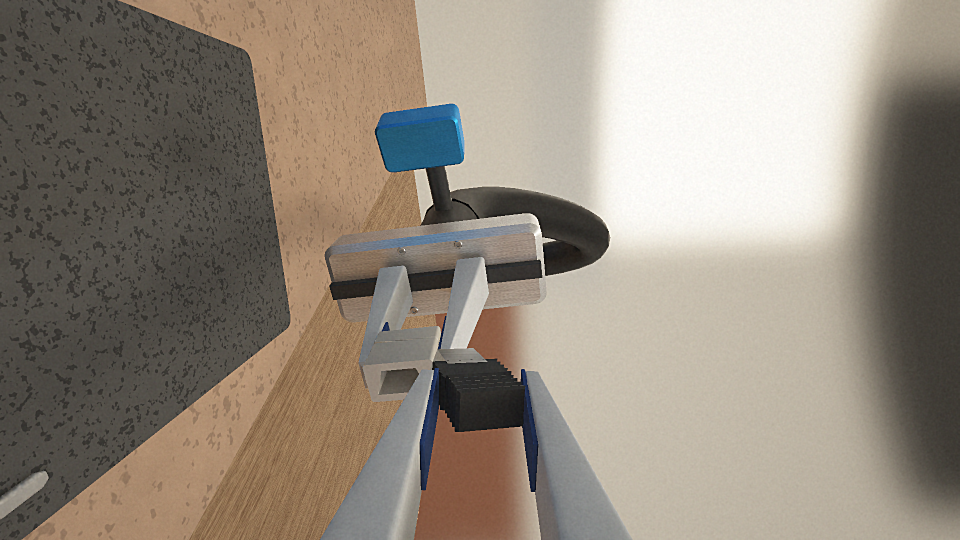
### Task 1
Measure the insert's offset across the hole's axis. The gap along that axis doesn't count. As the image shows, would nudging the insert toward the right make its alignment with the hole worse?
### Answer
Yes
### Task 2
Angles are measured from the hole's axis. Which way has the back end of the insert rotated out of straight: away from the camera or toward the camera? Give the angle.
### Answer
Toward the camera, 21°
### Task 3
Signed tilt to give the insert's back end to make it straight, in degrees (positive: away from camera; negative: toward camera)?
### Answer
+21°
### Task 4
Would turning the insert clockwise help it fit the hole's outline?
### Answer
No.
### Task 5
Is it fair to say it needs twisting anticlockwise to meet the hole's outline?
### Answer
Yes
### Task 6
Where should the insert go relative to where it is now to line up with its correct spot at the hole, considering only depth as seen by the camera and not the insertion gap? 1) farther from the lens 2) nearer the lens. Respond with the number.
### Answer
1
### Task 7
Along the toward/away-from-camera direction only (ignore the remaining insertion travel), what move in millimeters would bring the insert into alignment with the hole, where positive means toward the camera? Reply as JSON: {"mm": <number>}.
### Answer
{"mm": -20.1}
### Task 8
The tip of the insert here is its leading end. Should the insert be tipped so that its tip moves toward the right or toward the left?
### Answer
Its tip should move toward the right.
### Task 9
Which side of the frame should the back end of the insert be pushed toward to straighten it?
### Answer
Left
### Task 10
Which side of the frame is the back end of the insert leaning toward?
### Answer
Right
